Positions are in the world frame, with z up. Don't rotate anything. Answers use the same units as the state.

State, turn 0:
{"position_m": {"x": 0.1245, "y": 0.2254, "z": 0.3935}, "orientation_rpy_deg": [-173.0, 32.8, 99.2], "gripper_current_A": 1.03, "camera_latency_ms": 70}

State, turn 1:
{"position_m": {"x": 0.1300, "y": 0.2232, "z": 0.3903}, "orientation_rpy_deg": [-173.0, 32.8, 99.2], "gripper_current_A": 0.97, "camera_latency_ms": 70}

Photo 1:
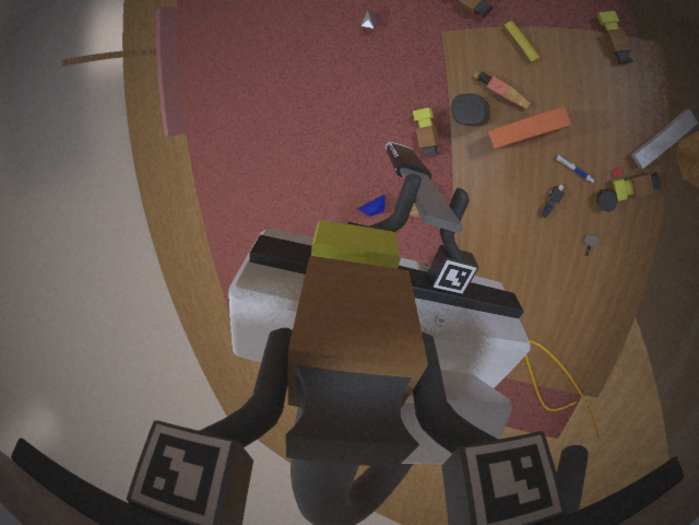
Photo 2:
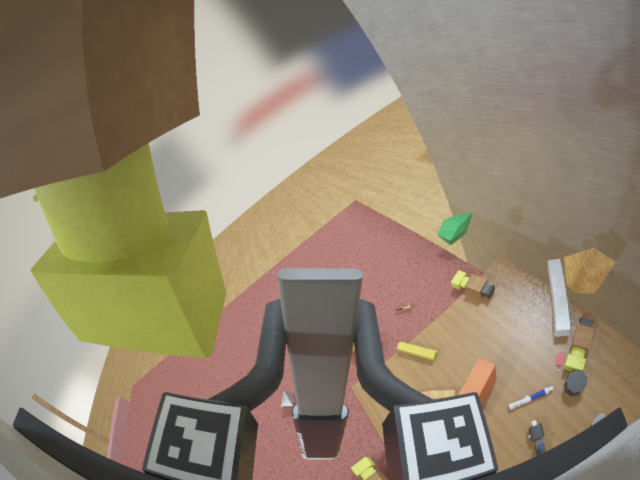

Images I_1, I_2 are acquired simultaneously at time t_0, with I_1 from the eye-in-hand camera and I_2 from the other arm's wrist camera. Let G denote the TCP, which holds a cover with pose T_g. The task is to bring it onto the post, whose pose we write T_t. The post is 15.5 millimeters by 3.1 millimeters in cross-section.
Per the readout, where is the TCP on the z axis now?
0.3903 m

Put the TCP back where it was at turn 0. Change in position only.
{"x": -0.0055, "y": 0.0022, "z": 0.0032}
